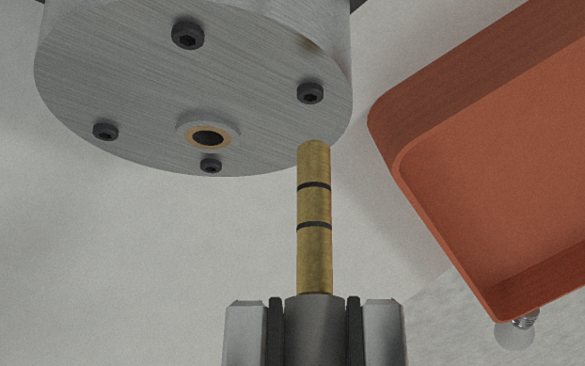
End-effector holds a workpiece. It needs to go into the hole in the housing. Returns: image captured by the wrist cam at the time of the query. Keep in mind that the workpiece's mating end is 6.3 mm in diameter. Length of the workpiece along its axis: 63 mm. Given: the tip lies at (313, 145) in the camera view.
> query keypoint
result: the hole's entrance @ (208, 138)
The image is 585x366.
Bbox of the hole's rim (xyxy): [192, 129, 223, 145]
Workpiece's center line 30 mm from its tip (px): (314, 301)
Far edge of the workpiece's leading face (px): (312, 151)
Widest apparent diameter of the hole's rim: 32 px
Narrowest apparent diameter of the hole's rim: 15 px
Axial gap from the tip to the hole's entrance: 9.5 mm
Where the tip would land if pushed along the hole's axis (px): (313, 102)

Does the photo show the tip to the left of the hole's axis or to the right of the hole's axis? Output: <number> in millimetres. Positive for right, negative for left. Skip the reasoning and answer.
21.4

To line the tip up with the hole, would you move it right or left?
Left

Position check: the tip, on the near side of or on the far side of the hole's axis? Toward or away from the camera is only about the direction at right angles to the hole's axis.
Near side

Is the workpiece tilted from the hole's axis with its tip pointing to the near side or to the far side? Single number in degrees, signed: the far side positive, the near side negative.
0
